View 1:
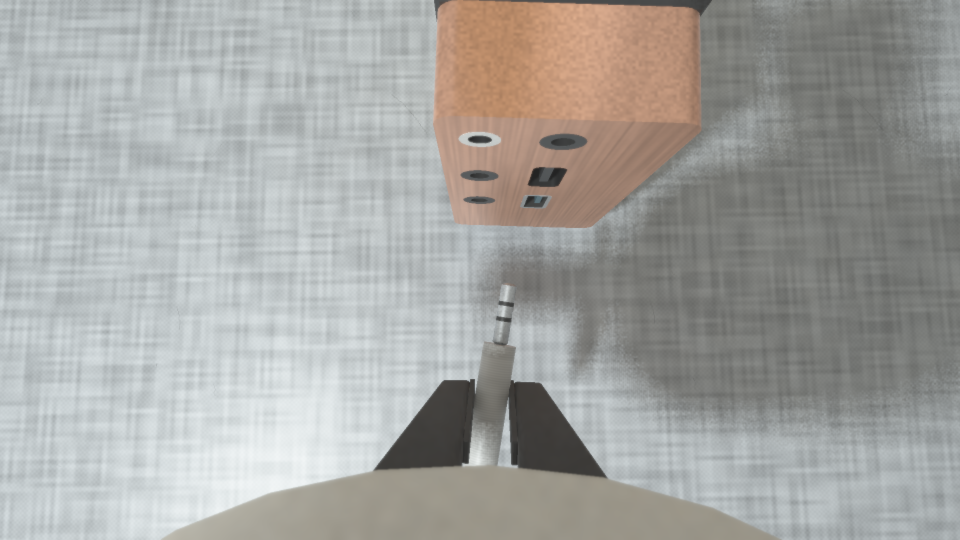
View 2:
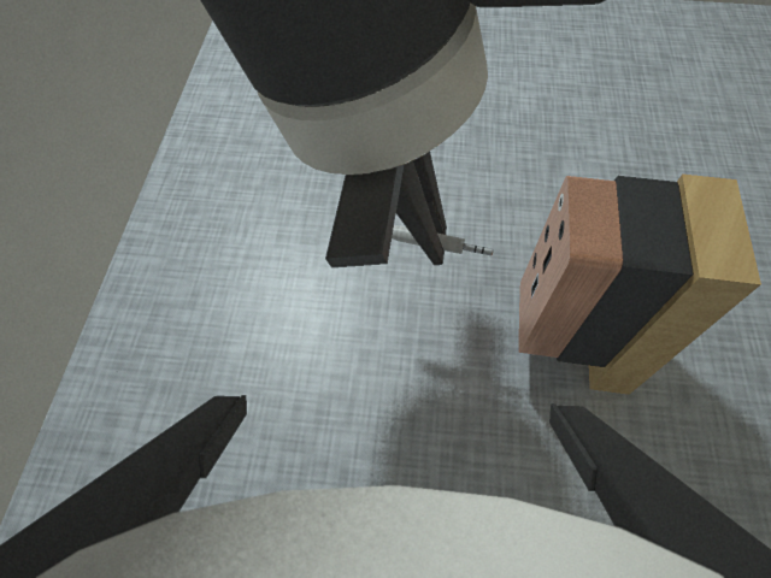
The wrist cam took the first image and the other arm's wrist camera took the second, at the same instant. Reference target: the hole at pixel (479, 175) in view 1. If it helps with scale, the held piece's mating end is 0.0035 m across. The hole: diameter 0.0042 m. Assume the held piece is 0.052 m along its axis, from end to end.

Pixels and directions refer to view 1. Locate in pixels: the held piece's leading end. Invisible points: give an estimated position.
[509, 283]

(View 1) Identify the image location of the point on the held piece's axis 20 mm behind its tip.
[495, 370]

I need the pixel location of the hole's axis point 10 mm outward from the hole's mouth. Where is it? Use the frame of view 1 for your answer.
[478, 221]

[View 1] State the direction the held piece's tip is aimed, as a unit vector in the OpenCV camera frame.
[0.16, -0.99, 0.06]

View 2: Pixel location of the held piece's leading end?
[493, 252]

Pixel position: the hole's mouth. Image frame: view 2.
[546, 233]

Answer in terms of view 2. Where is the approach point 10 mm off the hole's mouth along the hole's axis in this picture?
[524, 231]

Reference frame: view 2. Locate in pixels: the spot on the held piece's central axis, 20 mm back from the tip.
[450, 244]

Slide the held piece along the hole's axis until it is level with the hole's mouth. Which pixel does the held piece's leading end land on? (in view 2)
[541, 258]

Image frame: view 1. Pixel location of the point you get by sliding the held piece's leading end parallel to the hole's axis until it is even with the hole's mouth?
[511, 187]

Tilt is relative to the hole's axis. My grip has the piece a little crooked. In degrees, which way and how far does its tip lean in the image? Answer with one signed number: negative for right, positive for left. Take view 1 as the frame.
-8°

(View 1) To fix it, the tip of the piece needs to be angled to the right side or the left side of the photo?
It needs to be angled to the left side.

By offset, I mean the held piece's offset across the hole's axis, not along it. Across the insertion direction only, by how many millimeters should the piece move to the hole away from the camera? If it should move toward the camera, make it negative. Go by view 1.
-9.0 mm

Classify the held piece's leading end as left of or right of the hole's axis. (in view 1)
Right

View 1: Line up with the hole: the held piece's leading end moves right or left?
Left

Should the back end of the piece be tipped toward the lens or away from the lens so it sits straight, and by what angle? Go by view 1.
Toward the lens, 2°

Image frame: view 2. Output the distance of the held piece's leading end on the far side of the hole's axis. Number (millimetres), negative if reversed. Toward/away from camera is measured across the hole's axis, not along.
2.7

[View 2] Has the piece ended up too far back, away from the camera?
Yes
